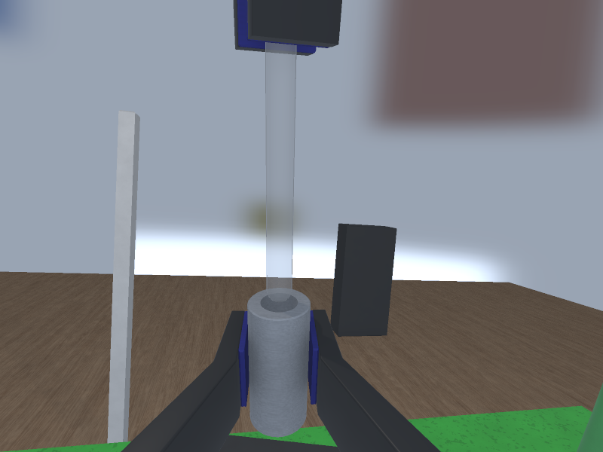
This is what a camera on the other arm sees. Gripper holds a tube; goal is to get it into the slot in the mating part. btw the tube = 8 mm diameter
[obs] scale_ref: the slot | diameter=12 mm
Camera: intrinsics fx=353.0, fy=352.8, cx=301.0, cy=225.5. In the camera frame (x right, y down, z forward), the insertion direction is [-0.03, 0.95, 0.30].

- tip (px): [279, 300]
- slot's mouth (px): [279, 302]
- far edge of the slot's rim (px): [279, 293]
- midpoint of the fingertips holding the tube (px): [283, 47]
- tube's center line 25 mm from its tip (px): [279, 226]
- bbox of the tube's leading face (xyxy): [273, 297, 284, 303]
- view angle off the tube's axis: 60 deg
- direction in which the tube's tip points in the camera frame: [-0.03, 0.95, 0.30]
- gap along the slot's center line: 0.6 mm
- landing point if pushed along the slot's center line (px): [279, 302]

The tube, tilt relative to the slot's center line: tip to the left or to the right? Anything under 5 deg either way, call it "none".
none
